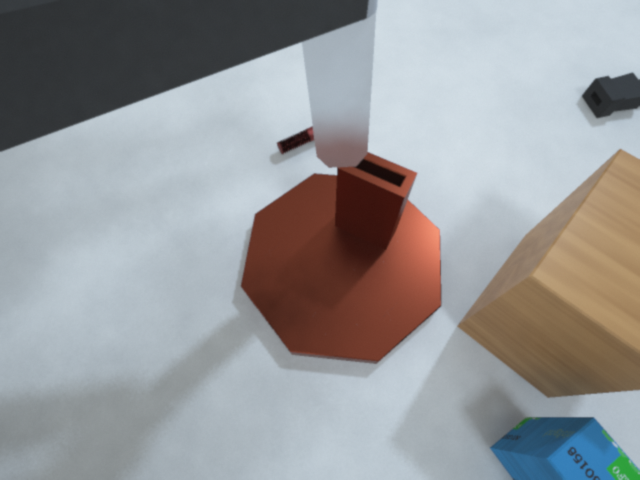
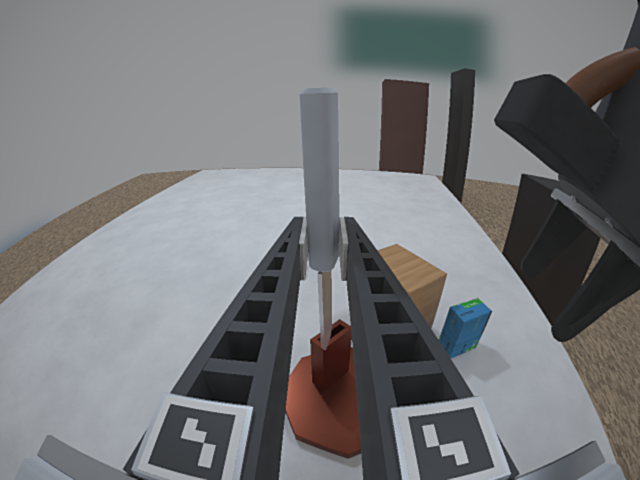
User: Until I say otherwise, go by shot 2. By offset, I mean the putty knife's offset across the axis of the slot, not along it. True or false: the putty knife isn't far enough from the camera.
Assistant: True
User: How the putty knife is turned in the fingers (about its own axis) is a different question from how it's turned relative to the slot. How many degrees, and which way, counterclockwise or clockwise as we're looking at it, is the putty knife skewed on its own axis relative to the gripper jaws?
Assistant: 15 degrees clockwise
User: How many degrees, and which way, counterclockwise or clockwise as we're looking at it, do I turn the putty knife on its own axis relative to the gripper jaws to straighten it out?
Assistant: 15 degrees counterclockwise
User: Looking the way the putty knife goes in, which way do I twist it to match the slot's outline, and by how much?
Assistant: Clockwise, 30°
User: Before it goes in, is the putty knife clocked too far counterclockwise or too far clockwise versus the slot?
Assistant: counterclockwise
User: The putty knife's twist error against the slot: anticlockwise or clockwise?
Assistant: The twist error is anticlockwise.
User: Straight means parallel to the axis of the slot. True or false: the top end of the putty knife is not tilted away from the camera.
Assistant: True
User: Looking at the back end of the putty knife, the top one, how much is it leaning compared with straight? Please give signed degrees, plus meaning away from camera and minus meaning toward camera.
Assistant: -3°
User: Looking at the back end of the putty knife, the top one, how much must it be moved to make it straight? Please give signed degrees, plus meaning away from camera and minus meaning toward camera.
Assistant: +3°
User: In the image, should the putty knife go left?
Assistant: No
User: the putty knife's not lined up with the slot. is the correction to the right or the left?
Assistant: to the right
